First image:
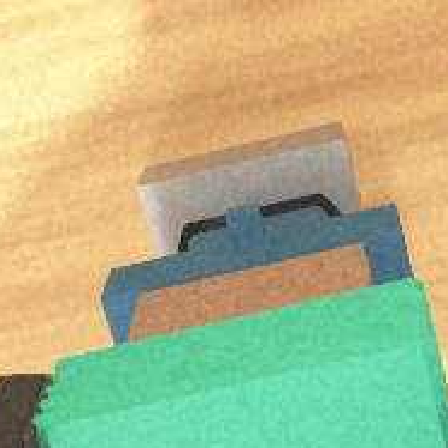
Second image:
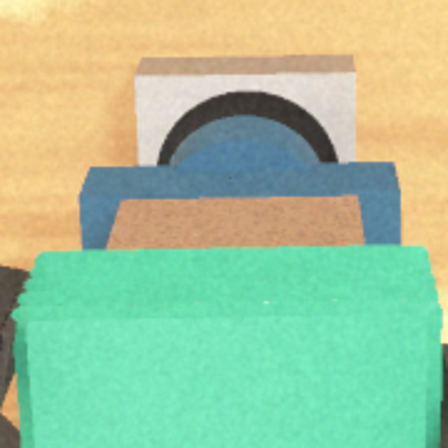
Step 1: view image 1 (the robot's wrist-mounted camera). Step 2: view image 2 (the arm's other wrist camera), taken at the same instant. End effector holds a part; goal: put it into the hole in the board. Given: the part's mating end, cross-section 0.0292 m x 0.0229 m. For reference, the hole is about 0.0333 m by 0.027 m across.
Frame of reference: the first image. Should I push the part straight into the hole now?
Yes. It's lined up and straight, so slide it straight in.
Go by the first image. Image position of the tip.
(266, 258)
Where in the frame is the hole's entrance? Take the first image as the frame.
(266, 258)
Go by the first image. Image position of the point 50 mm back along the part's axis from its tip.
(257, 404)
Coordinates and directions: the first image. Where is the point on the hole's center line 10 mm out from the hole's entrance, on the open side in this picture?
(264, 281)
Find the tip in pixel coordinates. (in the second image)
(245, 189)
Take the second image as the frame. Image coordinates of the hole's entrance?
(248, 177)
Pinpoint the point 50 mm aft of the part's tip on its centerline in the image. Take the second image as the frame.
(233, 340)
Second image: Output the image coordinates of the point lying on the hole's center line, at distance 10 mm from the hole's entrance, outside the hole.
(246, 201)
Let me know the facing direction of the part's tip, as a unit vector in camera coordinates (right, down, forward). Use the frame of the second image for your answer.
[-0.01, -0.24, 0.97]
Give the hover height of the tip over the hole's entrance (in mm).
2.7 mm
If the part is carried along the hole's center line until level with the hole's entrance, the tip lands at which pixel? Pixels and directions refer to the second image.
(245, 183)
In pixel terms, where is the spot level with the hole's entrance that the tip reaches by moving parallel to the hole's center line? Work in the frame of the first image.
(267, 252)
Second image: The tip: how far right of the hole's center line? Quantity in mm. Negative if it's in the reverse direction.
-0.3
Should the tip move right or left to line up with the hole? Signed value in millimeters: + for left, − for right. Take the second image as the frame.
-0.3
